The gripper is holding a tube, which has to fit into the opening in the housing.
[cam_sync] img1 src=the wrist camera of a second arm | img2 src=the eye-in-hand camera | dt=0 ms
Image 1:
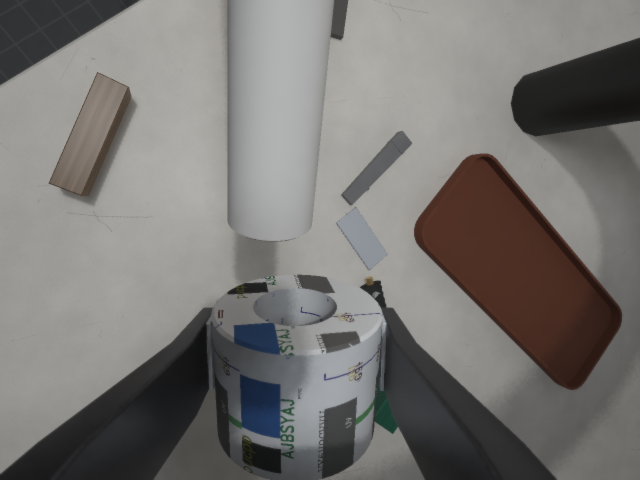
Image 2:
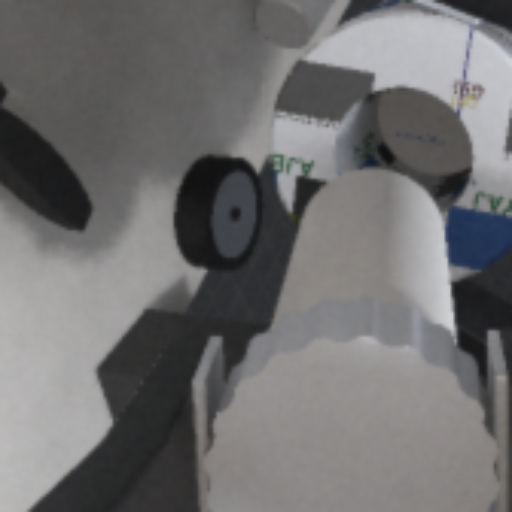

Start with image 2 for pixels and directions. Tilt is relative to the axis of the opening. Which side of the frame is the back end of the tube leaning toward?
Right
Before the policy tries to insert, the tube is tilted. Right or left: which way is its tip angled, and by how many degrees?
Left, 11 degrees
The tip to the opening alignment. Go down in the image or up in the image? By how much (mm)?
up, 8 mm
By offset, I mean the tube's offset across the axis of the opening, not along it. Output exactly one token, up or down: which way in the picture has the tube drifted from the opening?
down
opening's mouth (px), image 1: (295, 305)
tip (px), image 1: (270, 223)
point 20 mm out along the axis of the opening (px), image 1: (295, 248)
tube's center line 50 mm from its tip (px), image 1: (279, 46)
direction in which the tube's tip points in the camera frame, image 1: [-0.09, 0.88, 0.46]
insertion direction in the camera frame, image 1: [-0.02, 0.95, 0.30]
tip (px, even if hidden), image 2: (372, 237)
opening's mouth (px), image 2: (403, 156)
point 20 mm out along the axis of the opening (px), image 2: (382, 180)
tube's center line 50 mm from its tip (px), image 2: (364, 334)
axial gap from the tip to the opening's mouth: 29 mm
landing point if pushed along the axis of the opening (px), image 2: (402, 197)
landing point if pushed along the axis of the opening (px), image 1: (270, 308)
